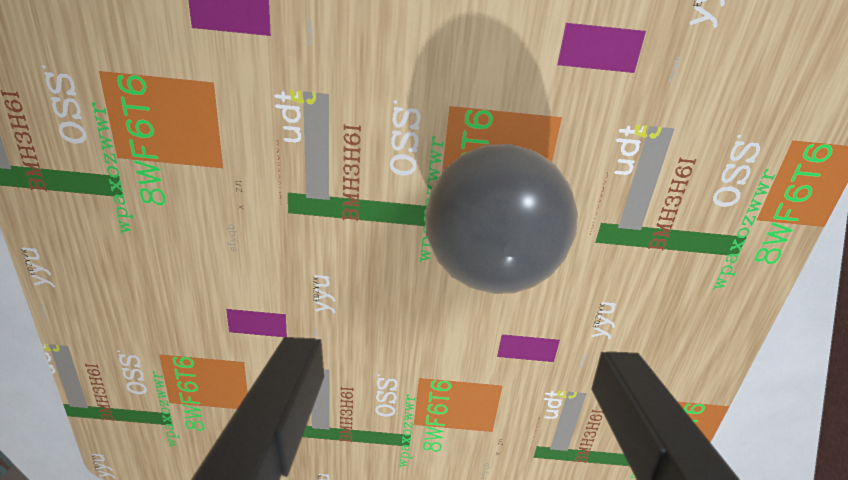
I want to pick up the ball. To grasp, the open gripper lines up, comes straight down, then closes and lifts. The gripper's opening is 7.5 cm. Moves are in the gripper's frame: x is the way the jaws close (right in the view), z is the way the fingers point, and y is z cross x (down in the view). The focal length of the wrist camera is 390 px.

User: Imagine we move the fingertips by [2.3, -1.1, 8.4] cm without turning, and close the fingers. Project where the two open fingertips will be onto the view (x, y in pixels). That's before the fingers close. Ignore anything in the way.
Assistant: [418, 220] and [580, 227]

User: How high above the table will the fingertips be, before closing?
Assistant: 2.6 cm

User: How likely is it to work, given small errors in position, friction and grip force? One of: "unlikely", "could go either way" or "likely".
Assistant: likely

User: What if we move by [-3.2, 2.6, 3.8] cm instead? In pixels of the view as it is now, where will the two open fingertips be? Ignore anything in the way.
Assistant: [272, 343] and [463, 352]

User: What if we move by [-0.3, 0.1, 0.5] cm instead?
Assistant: [319, 349] and [578, 361]

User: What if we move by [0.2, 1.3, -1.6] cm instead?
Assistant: [317, 441] and [617, 455]

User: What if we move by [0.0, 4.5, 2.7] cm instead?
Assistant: [349, 405] and [544, 414]

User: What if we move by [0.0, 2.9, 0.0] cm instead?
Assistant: [329, 433] and [576, 445]

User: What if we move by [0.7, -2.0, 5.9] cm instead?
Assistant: [376, 218] and [567, 226]
